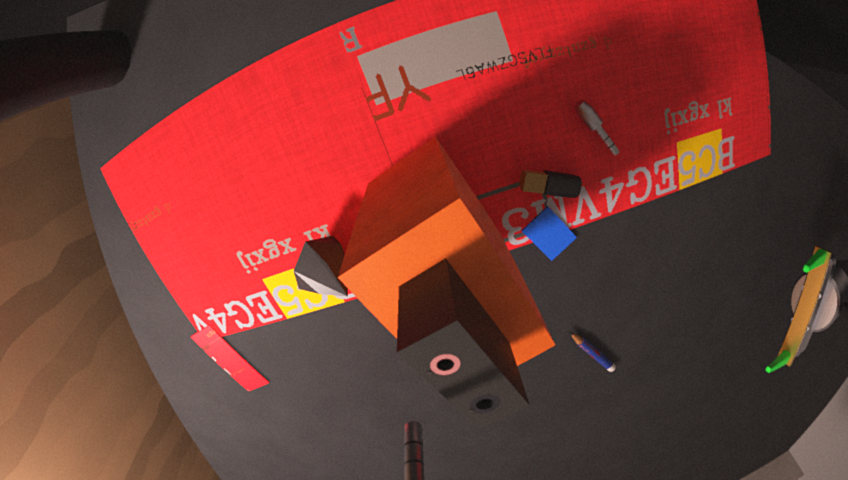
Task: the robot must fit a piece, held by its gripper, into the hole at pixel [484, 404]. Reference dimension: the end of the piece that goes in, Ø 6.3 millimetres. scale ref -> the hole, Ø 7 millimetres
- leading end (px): (413, 424)
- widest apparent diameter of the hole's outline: 18 px
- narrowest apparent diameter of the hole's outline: 10 px
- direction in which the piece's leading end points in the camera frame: [-0.02, -0.45, 0.89]
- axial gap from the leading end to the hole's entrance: 7.9 mm
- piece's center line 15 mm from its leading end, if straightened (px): (413, 459)
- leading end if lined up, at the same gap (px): (488, 420)
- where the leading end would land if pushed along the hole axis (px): (412, 407)
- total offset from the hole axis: 27.2 mm
